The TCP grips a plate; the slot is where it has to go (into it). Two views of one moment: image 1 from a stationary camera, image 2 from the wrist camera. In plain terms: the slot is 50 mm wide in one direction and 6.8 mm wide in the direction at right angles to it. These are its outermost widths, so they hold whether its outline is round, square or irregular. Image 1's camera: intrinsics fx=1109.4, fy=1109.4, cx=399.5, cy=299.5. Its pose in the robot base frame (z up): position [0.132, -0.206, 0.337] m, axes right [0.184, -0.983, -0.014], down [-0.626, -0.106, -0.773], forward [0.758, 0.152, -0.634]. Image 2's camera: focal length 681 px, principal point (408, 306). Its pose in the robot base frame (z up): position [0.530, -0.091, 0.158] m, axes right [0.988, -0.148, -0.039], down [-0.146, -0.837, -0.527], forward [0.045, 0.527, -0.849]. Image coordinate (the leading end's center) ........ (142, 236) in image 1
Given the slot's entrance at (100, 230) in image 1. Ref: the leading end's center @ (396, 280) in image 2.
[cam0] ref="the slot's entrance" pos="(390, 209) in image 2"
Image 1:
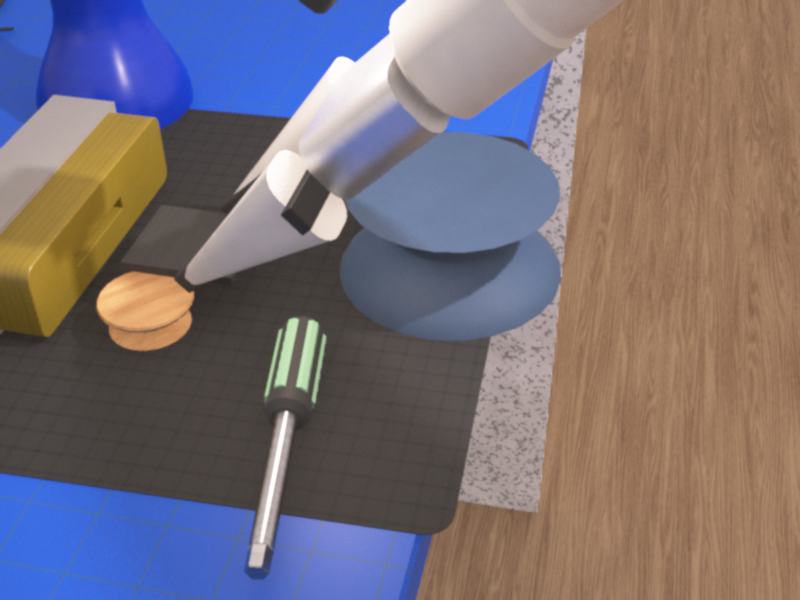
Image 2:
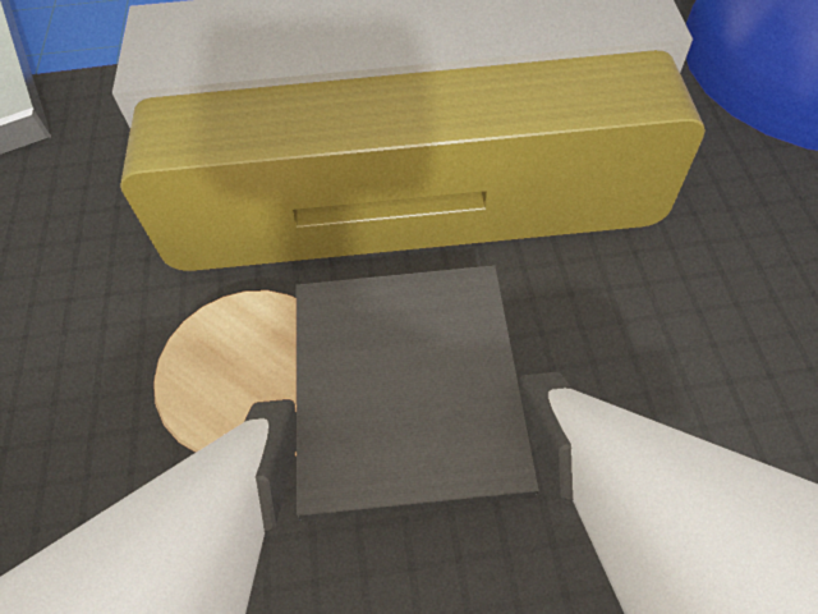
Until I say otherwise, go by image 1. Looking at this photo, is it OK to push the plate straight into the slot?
Yes. It's lined up and straight, so slide it straight in.
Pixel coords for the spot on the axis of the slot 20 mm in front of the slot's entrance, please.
(137, 235)
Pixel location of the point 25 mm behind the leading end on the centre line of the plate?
(190, 243)
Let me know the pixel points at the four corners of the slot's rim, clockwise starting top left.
(120, 196), (123, 207), (78, 266), (75, 255)
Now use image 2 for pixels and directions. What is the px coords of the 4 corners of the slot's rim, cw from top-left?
(292, 210), (486, 191), (484, 208), (297, 226)
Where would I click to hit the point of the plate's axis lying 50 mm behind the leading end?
(415, 481)
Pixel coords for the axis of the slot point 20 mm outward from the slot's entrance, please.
(396, 272)
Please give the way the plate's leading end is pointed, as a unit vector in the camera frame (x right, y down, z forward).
[-0.09, -0.84, 0.53]
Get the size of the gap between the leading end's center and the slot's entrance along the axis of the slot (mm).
22.6 mm
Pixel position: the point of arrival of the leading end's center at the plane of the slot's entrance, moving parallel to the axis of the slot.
(389, 208)
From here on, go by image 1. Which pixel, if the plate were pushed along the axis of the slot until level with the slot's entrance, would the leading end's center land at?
(99, 230)
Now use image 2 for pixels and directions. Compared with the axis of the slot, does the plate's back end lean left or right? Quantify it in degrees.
0.0°
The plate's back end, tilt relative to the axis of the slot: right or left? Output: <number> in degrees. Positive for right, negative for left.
0.0
